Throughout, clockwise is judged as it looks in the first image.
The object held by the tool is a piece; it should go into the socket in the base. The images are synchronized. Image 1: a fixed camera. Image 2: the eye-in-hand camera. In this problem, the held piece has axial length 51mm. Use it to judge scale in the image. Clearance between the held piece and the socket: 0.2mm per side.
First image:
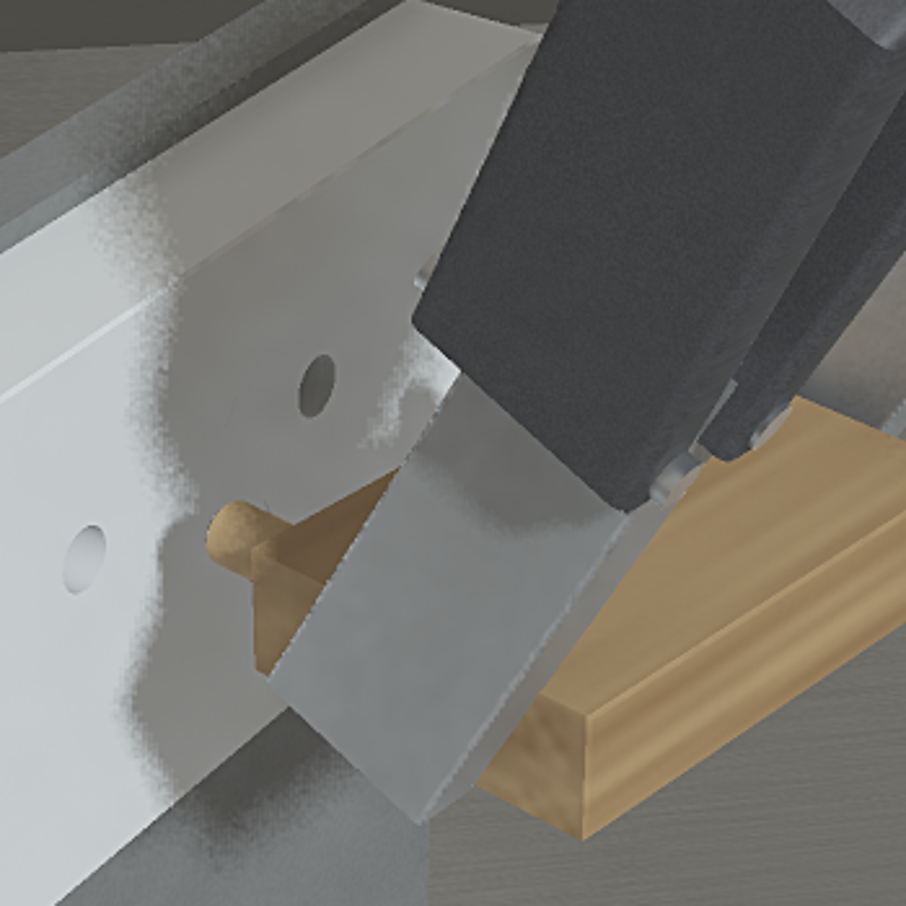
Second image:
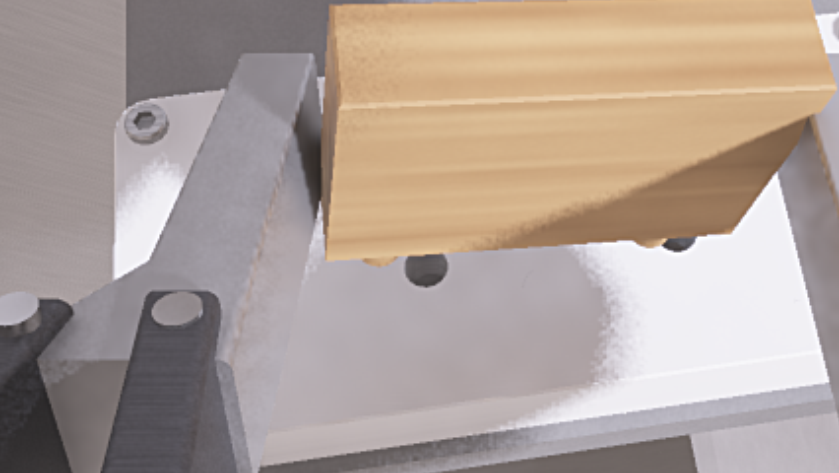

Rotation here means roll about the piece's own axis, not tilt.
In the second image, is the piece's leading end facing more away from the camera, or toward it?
away
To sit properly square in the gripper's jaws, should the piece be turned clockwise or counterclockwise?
clockwise
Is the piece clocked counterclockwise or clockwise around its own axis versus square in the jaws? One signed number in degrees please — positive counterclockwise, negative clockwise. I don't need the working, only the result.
+9
